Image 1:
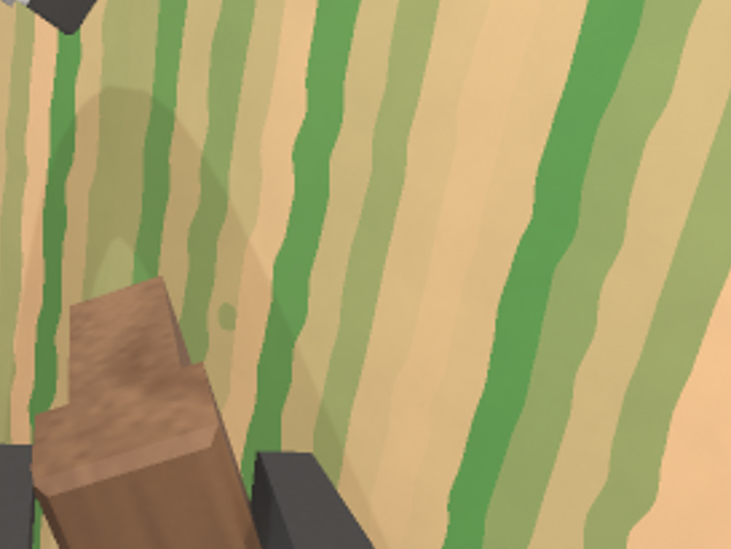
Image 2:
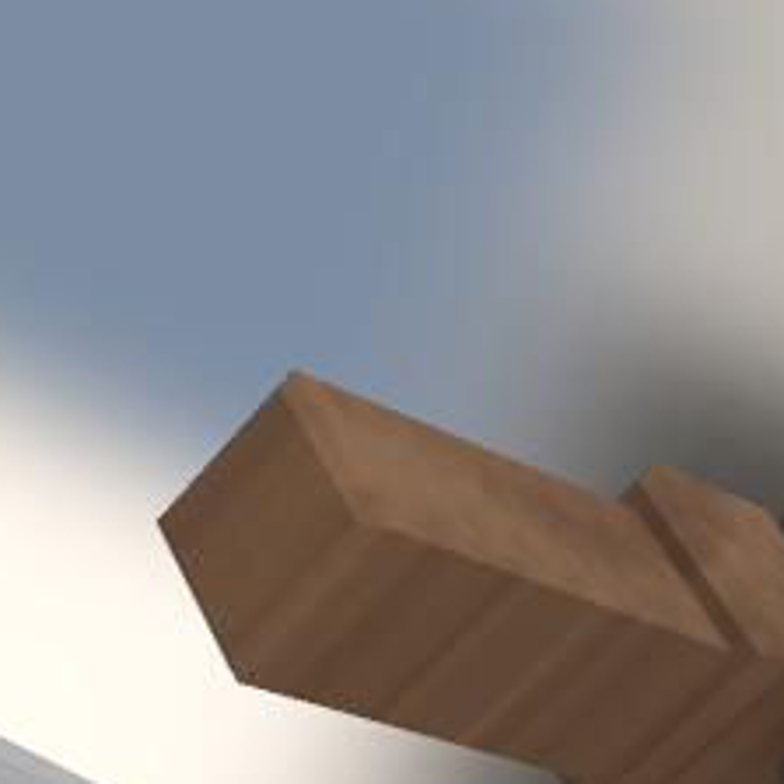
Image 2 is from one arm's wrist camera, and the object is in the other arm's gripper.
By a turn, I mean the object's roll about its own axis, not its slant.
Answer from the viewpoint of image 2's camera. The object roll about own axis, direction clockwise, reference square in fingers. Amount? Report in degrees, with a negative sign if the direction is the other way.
+21
